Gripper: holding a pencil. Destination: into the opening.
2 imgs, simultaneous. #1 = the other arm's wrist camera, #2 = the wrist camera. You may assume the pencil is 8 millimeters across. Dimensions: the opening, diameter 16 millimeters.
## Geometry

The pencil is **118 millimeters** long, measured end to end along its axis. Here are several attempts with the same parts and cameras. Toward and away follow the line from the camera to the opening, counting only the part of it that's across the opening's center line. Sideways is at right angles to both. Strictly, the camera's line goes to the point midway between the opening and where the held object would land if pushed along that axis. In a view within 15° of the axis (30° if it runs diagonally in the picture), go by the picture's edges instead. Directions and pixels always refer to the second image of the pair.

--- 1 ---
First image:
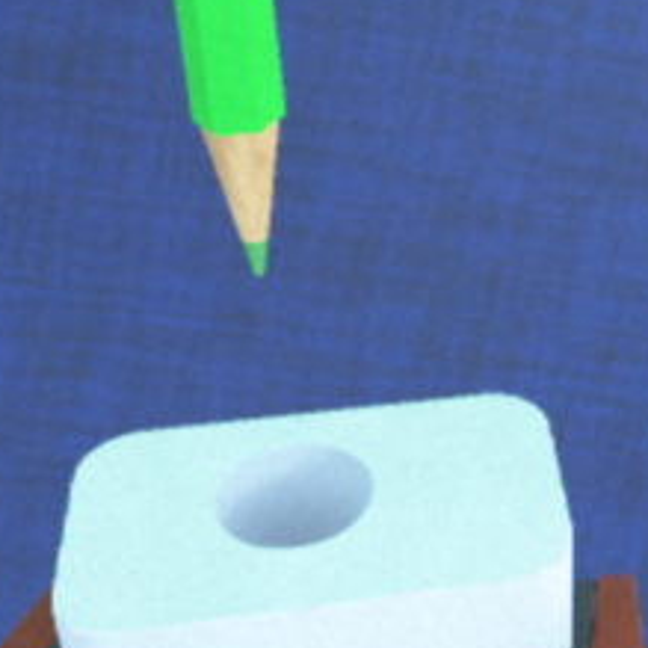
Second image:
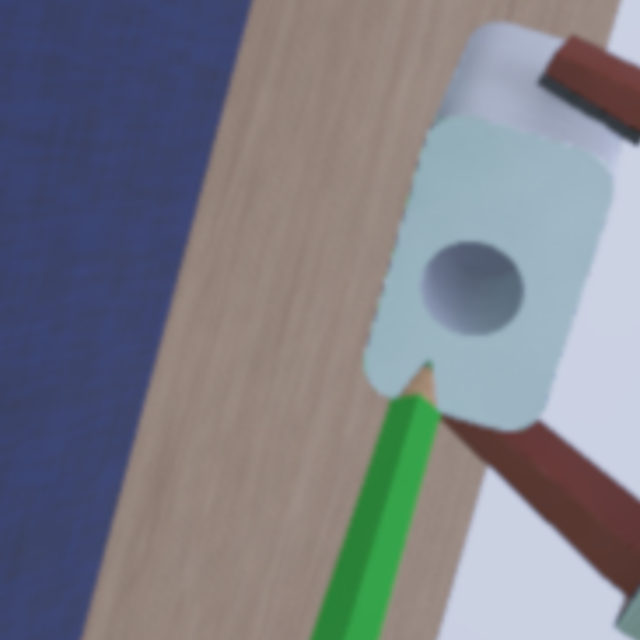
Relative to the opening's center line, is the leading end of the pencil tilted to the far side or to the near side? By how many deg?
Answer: 0 degrees
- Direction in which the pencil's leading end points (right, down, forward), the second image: [-0.01, -0.38, 0.92]

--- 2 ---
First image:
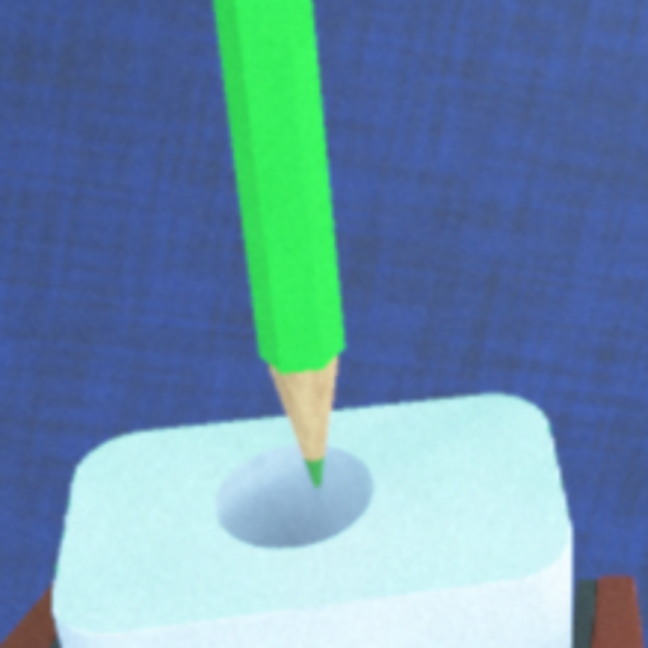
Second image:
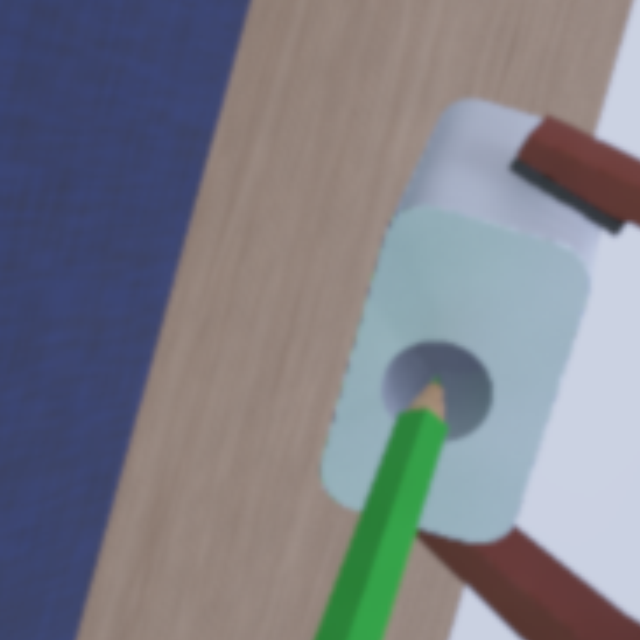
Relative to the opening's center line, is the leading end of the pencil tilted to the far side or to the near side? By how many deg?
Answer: 0 degrees
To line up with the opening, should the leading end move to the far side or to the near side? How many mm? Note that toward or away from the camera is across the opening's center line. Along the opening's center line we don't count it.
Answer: 2.3 mm to the far side
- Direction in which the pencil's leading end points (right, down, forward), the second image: [0.00, -0.35, 0.94]

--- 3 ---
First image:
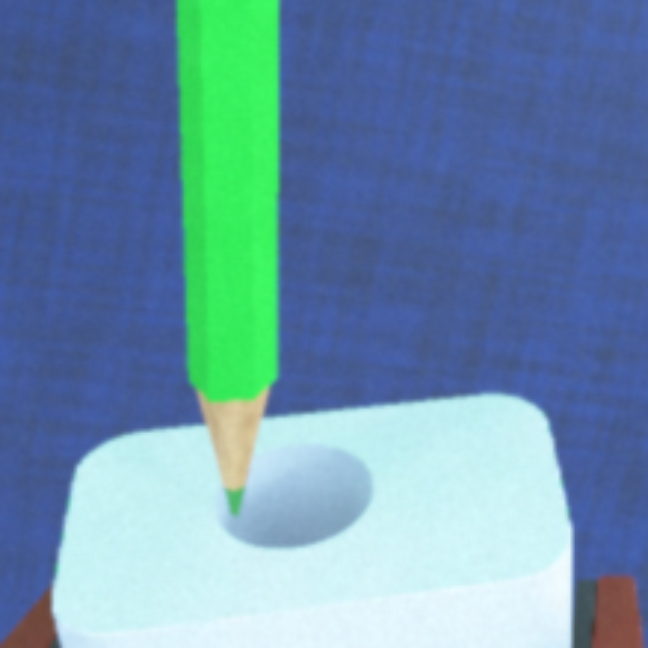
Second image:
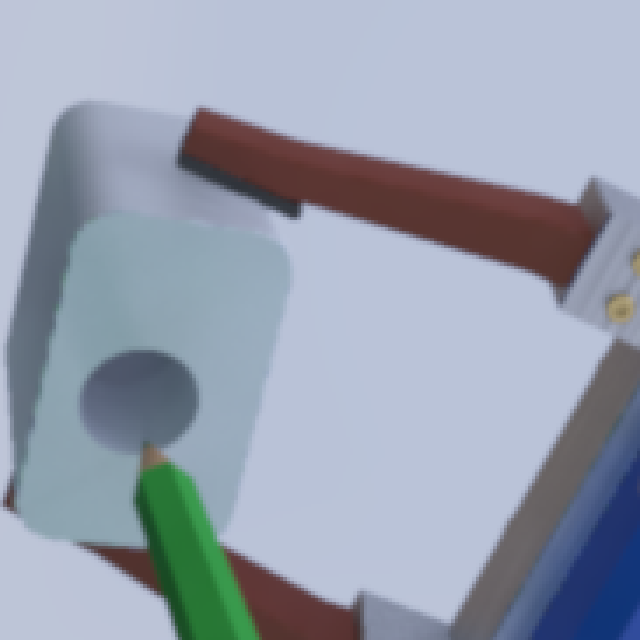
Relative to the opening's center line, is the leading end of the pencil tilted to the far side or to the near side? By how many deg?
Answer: 5 degrees to the far side
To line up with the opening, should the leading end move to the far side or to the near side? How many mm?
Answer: 6.2 mm to the near side
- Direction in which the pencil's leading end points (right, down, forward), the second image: [-0.40, -0.26, 0.88]

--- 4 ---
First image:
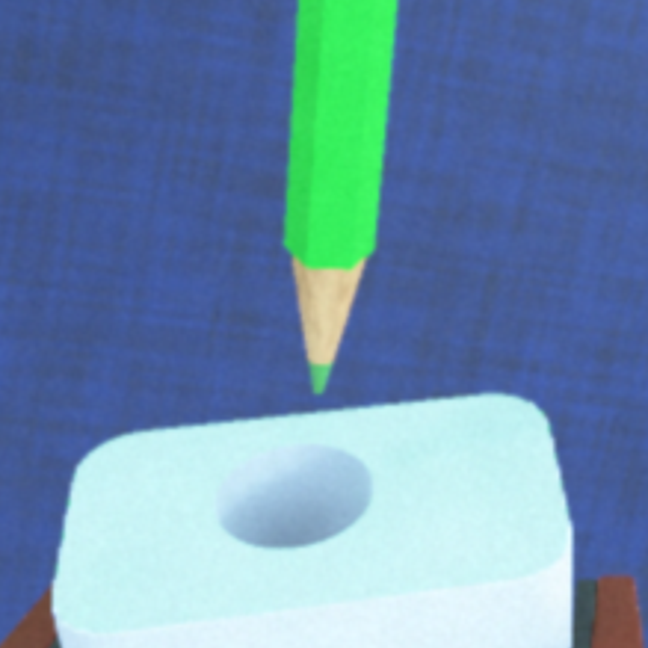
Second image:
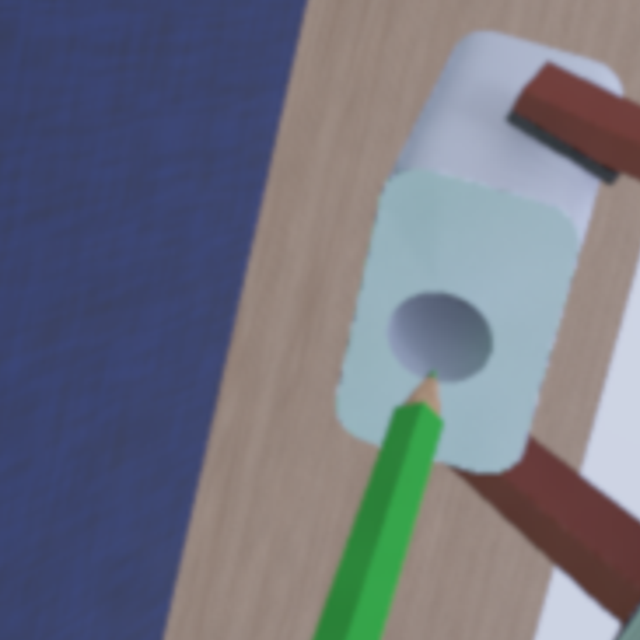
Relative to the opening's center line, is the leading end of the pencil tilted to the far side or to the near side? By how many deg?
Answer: 8 degrees to the far side
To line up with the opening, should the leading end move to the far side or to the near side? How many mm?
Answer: 3.6 mm to the far side
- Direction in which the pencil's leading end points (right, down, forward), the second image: [-0.01, -0.36, 0.93]
